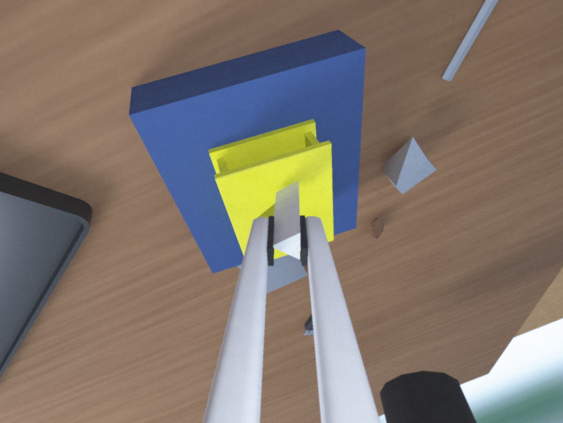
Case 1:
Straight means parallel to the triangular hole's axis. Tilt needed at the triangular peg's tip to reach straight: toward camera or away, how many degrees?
Toward, 17°
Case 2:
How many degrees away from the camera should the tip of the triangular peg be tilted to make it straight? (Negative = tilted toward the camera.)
-17°
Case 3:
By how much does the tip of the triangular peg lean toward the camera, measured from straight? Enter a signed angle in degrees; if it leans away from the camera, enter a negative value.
-17°
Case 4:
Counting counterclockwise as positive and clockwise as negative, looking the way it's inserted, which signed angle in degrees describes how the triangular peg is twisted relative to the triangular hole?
-8°
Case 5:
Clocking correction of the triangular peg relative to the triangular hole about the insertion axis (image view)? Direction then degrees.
CCW 8 deg
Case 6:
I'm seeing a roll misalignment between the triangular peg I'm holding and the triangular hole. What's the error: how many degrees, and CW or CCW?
8° CW
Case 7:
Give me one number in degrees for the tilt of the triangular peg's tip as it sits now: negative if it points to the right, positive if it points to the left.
-13°
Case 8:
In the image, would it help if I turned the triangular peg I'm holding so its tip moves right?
No
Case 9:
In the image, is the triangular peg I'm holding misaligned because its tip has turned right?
Yes
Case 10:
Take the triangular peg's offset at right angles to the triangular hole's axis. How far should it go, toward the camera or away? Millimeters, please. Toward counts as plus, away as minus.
-10.0 mm
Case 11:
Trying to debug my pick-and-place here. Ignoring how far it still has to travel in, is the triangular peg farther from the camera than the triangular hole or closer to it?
Closer
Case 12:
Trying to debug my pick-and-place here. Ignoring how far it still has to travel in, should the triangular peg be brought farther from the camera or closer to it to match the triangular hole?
Farther
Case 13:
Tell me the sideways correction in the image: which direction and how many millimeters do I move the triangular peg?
Left, 11.2 mm
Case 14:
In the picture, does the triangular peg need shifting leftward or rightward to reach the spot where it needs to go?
It needs shifting leftward.
